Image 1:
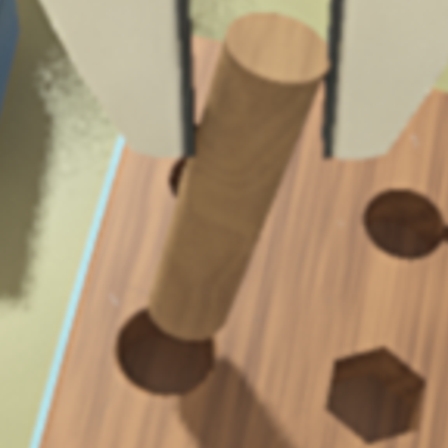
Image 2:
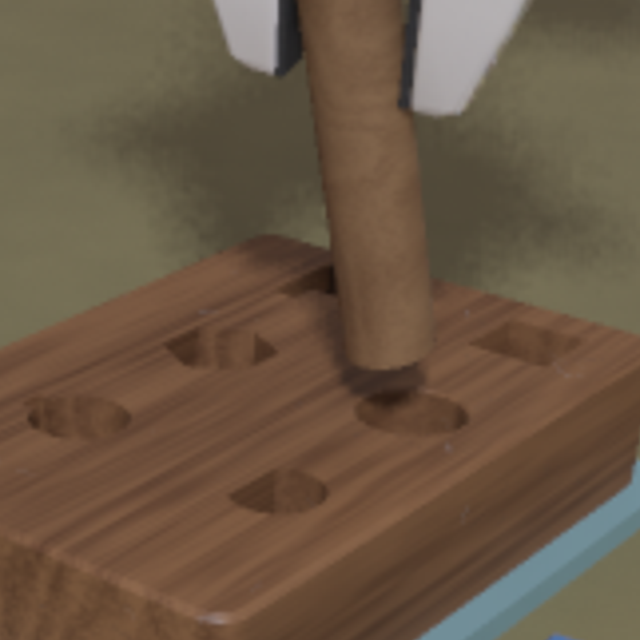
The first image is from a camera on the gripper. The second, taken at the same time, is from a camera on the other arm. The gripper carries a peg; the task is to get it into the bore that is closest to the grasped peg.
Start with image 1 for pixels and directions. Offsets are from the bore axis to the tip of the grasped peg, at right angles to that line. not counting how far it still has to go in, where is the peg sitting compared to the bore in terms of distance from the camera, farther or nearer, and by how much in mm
farther, 2.9 mm

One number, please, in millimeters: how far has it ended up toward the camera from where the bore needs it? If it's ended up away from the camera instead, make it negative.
-2.9 mm

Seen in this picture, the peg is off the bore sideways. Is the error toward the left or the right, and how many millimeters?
Toward the right, 2.8 mm

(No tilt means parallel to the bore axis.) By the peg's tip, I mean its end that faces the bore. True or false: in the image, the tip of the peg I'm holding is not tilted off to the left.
False

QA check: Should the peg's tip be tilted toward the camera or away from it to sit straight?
The tip should be tilted 11° away from the camera.

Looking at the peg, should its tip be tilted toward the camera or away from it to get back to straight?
away
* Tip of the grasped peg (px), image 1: (188, 306)
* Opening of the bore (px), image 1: (166, 349)
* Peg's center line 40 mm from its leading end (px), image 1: (256, 108)
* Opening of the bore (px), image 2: (411, 410)
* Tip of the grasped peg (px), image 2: (390, 345)
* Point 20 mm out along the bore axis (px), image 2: (428, 265)
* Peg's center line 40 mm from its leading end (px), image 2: (354, 40)
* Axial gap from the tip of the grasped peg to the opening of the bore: 9.6 mm
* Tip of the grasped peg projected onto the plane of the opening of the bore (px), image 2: (383, 413)
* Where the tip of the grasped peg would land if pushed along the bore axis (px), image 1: (186, 333)
